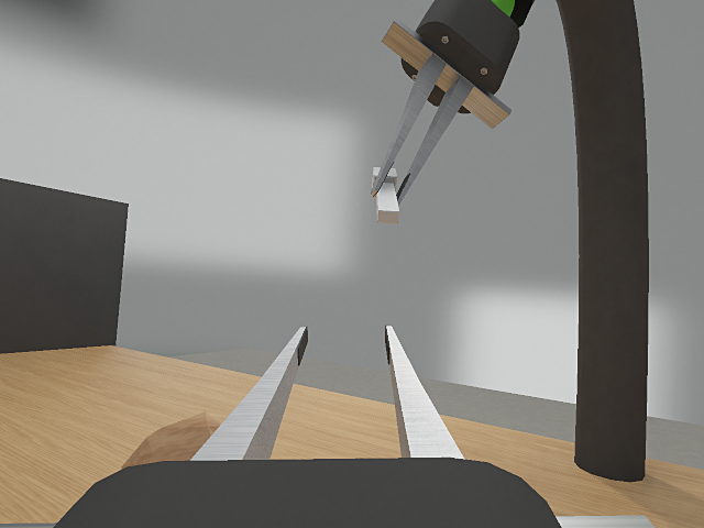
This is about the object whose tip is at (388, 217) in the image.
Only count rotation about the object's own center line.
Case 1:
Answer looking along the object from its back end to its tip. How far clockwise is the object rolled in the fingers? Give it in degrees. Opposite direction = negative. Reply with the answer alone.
31
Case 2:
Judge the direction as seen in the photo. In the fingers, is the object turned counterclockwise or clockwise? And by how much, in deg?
Counterclockwise, 31°
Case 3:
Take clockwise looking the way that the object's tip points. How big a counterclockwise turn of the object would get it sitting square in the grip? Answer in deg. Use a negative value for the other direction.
31
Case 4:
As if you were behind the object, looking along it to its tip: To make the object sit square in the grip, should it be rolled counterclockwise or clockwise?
Counterclockwise
